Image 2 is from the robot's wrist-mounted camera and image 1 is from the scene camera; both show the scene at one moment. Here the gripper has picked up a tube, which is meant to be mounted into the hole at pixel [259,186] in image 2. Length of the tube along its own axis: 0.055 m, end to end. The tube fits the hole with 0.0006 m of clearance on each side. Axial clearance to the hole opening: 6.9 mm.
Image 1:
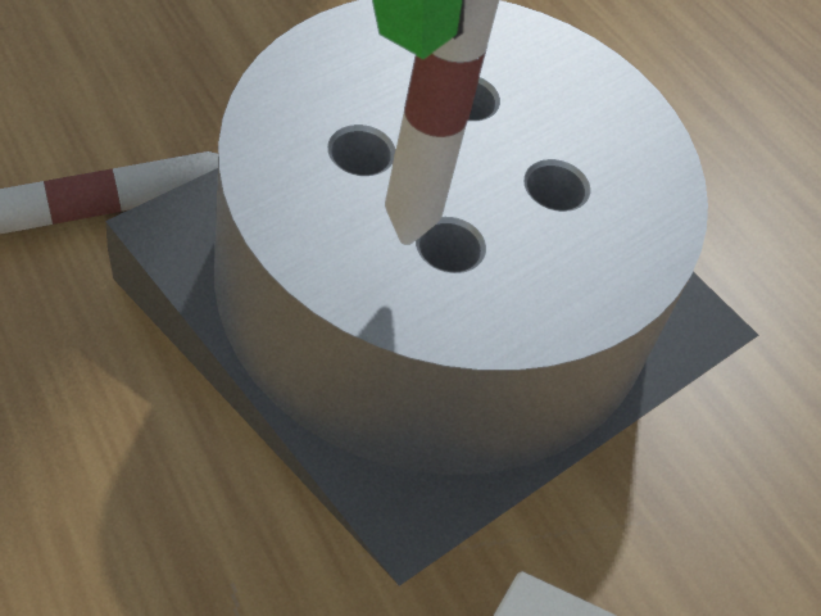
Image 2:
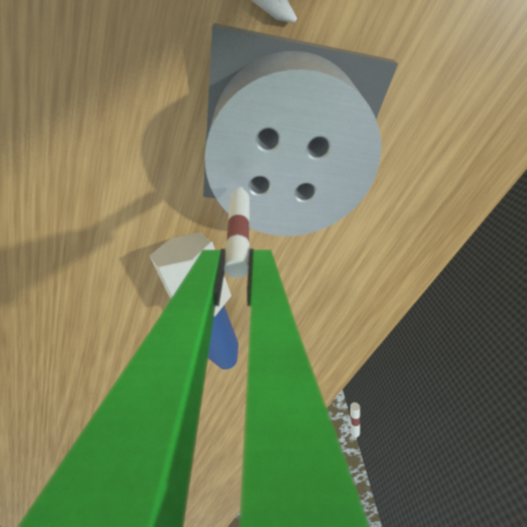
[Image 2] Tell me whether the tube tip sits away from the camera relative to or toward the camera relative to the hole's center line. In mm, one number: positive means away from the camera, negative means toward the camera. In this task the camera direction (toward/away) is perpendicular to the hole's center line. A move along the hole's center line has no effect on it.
-2.1
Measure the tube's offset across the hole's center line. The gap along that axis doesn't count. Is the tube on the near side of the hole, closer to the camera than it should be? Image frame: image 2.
Yes
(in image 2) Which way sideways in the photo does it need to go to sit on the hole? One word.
right
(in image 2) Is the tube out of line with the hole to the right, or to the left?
left
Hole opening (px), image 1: (450, 244)
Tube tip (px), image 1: (406, 239)
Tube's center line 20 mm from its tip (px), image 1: (427, 150)
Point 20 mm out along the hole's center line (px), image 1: (473, 160)
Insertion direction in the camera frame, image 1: [-0.14, 0.57, 0.81]
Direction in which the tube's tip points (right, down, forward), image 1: [-0.15, 0.58, 0.80]
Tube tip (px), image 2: (240, 188)
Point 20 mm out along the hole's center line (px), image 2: (260, 208)
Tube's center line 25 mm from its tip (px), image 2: (238, 219)
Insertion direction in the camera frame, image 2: [-0.01, -0.69, 0.72]
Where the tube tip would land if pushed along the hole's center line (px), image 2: (240, 181)
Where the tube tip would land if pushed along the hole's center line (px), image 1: (400, 266)
